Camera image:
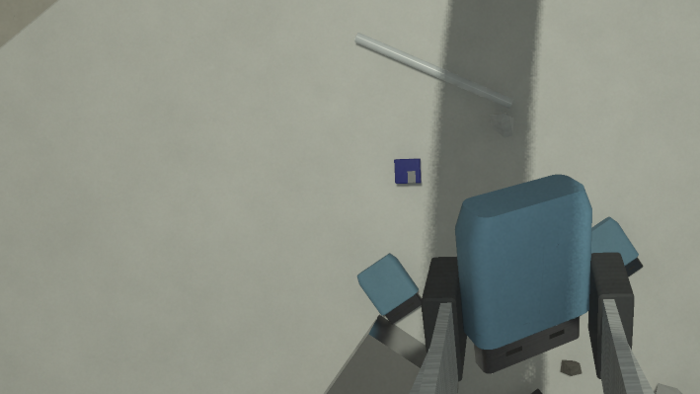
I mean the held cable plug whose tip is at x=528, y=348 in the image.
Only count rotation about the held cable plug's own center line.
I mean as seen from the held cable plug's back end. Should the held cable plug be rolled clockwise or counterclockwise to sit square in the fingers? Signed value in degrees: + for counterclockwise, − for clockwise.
-30
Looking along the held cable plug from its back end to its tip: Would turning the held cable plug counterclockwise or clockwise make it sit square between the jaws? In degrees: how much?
30° clockwise
